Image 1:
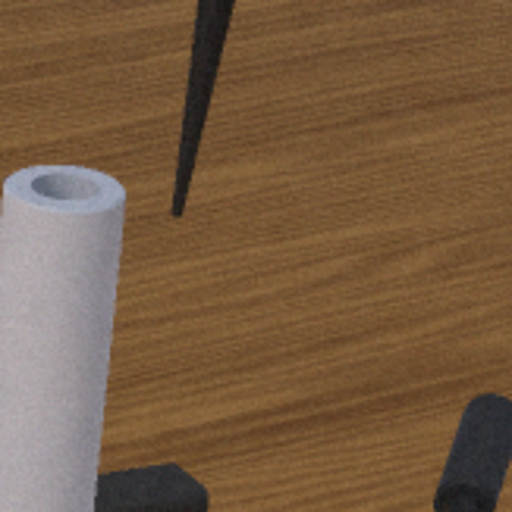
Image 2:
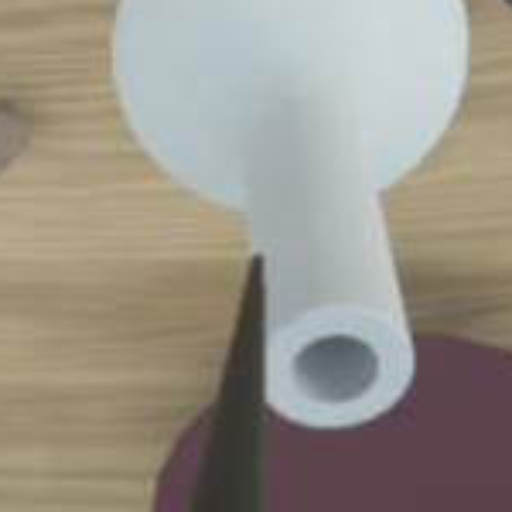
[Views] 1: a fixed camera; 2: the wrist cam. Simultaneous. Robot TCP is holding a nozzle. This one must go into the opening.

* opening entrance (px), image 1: (65, 187)
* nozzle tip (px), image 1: (176, 215)
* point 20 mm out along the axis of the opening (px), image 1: (79, 38)
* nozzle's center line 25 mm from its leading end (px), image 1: (211, 25)
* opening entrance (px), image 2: (335, 369)
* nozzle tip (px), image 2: (257, 259)
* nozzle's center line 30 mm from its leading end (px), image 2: (235, 439)
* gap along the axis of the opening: 0.2 mm
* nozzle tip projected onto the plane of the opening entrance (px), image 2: (257, 258)
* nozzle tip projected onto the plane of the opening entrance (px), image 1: (176, 217)

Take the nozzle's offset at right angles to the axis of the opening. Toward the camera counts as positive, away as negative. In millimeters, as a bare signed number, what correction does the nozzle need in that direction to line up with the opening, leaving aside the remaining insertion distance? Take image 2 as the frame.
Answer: -14.7

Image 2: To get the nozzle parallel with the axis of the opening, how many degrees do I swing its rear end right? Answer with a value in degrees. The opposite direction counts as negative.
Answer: 5

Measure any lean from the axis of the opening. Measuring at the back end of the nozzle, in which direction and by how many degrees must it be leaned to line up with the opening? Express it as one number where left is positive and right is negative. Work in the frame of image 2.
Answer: -5°
